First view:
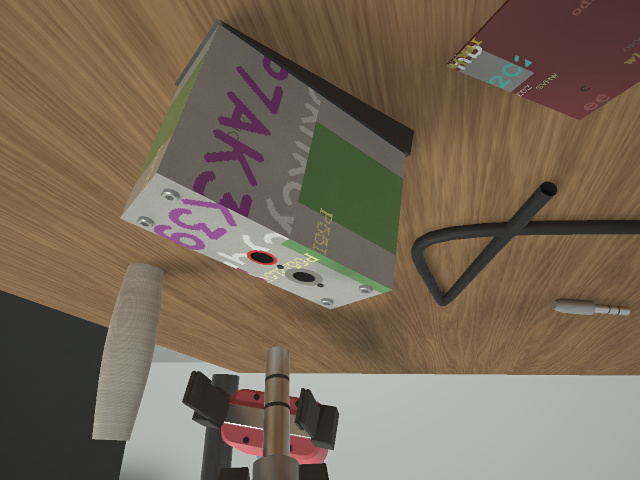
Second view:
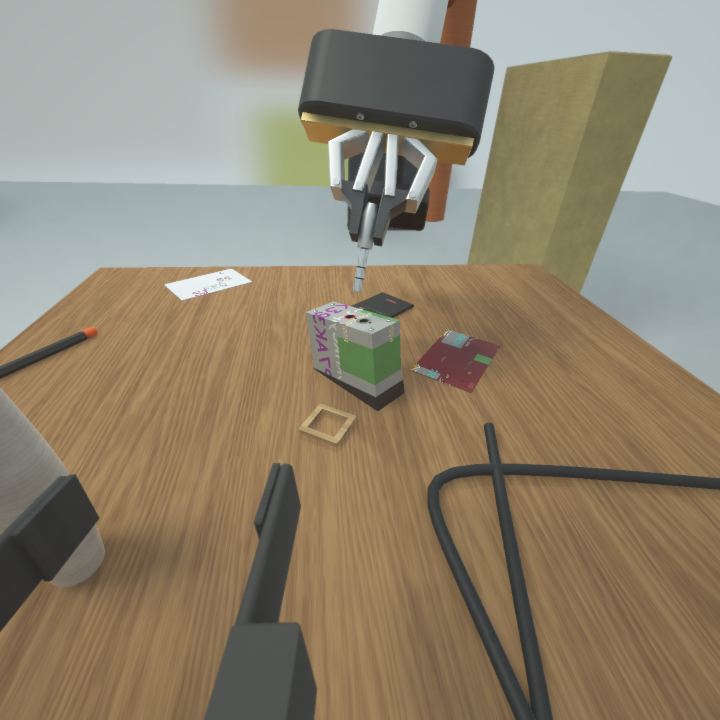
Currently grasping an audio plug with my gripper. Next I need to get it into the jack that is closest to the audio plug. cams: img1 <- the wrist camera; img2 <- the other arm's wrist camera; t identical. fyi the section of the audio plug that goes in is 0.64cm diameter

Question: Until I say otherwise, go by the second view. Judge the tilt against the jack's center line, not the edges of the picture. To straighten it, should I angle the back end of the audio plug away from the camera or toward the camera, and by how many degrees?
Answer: Toward the camera, 16 degrees
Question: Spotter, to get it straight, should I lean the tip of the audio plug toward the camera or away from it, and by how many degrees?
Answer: Away from the camera, 16°
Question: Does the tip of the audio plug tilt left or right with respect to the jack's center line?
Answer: Left
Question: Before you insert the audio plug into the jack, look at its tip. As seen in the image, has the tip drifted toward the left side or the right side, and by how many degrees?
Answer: The left side, 15 degrees
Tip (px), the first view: (277, 350)
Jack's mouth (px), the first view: (303, 277)
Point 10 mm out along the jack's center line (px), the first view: (297, 308)
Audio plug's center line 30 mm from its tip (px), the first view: (276, 464)
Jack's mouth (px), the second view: (363, 320)
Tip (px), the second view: (356, 292)
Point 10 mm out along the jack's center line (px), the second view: (362, 307)
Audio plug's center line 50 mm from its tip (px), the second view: (370, 217)
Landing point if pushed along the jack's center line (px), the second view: (359, 321)
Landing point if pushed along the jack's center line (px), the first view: (293, 276)
